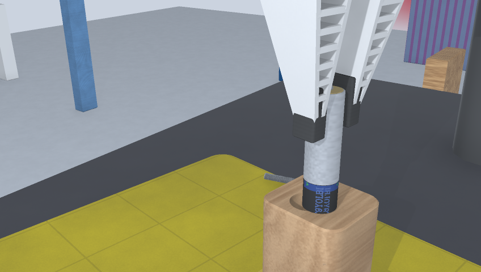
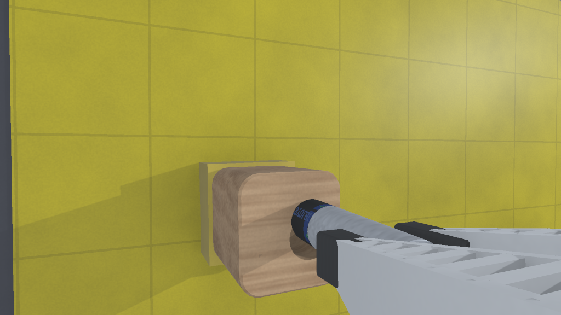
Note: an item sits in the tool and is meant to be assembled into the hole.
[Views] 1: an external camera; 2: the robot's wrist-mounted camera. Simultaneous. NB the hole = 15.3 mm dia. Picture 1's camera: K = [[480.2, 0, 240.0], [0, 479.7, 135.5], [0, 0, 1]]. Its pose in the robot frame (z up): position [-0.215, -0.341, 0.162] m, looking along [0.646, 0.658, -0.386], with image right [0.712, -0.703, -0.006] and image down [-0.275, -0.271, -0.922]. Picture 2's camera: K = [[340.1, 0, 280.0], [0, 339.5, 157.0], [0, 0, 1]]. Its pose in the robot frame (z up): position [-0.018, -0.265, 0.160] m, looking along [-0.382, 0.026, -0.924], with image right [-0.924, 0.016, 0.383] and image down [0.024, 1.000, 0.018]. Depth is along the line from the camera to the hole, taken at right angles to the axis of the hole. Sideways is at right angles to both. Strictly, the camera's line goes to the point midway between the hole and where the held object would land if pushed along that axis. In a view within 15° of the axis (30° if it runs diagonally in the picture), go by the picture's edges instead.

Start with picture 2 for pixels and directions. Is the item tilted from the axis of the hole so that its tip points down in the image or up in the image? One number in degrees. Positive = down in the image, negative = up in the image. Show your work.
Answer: Tip at [310, 219]
10 mm back along its center line: [324, 226]
If it were straight, that would be at [325, 225]
The difference has a component of 1.4 px down in the image
At about 3.24 px/mm, that's 1.4 / 3.24 = 0.4 mm
Its tail end leans asin(0.4 / 10) = 2° that way, so its tip points up in the image
Answer: -2

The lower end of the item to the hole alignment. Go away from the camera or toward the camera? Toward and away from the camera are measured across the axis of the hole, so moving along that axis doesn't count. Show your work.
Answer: Picture 2: tip at [310, 219], hole at [310, 237]
Picture 1: tip at [319, 206], hole at [307, 201]
Let g be the gap along the axis, d the offset away from picture 2's camera, and s the offset downward in picture 2
s ≈ -5.5 mm
In picture 2 it looks -2.4 mm out along the axis: 0.51 g + 0.86 d + 0.04 s = -2.4
In picture 1 it looks -1.5 mm out along the axis: 0.86 g - 0.22 d + 0.45 s = -1.5
Solving: g = 0.4 mm, d = -2.8 mm
Answer: away

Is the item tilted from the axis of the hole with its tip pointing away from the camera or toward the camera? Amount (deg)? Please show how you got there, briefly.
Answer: If it were straight, the item would be seen about 30° from end-on
It's seen about 29° from end-on
Its tail end leans 30 - 29 = 1° toward the camera, so its tip points away from the camera
Answer: away, 1°

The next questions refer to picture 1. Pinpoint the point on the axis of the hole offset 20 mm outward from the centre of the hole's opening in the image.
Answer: [309, 159]

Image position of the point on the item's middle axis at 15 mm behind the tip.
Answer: [321, 173]

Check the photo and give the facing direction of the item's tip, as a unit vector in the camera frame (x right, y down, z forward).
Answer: [0.00, 0.94, 0.34]

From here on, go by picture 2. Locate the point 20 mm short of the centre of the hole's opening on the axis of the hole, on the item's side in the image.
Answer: [342, 254]

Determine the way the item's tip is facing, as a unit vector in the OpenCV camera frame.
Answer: [-0.35, -0.05, 0.94]

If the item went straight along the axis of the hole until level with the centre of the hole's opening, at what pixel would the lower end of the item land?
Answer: [309, 219]

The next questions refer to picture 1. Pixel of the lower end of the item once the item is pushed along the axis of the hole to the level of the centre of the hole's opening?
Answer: [319, 206]

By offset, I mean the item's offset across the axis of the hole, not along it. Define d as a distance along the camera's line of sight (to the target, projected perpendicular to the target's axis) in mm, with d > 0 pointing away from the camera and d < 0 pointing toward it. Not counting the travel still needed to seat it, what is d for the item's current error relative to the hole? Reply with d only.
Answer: -3.6

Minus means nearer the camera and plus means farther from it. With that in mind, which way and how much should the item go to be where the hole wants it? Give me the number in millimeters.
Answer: +3.6 mm
